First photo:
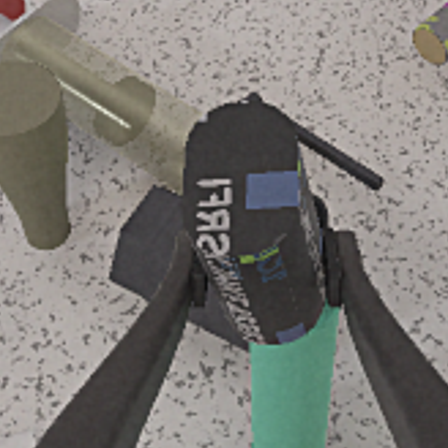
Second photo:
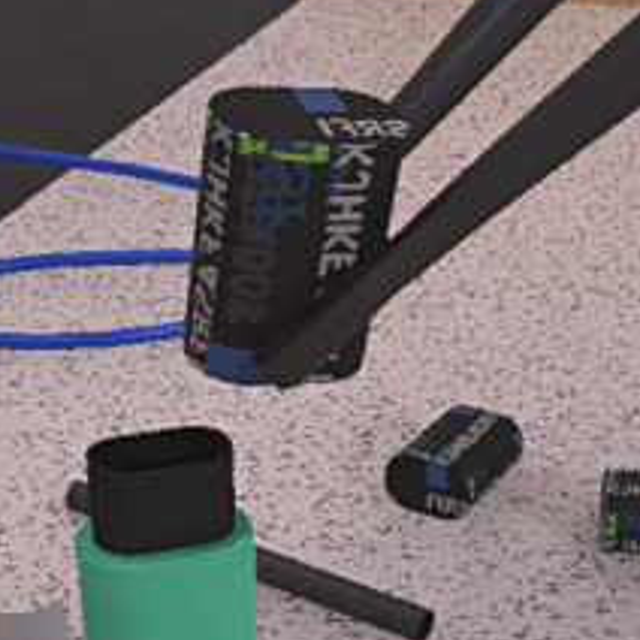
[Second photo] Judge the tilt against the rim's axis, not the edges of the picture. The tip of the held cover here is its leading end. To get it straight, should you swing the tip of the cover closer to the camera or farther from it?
closer

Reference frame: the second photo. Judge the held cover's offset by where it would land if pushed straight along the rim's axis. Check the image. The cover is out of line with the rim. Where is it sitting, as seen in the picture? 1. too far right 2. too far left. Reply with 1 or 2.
1

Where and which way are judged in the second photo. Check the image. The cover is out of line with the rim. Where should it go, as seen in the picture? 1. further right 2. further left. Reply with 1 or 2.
2

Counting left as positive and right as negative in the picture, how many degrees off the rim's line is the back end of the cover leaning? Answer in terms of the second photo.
-8°

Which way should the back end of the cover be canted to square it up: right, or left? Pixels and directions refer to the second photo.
It should be canted left.

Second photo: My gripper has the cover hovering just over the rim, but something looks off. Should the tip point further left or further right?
Further right.
